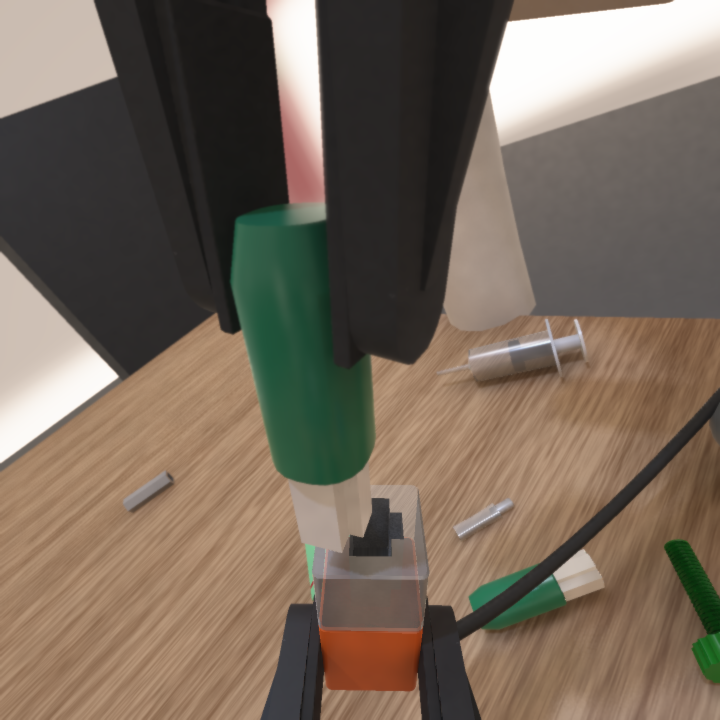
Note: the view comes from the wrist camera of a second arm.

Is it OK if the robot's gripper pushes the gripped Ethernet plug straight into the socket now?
Not yet. Swing the gripped Ethernet plug's back end 3° to the right, pivoting on its tip. Turn it 17° anticlockwise, as seen from its back end. Shift the gripped Ethernet plug 6 mm to the right and 4 mm away from the viewer. Then push it straight in.
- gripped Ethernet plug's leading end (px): (335, 517)
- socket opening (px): (370, 525)
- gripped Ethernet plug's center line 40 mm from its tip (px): (301, 281)
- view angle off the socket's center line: 38°
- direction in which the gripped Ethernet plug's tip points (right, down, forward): [0.06, 0.86, 0.51]
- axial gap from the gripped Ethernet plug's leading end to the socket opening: 8 mm
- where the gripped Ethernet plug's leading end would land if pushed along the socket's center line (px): (337, 547)
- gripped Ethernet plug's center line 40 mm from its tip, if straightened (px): (319, 280)
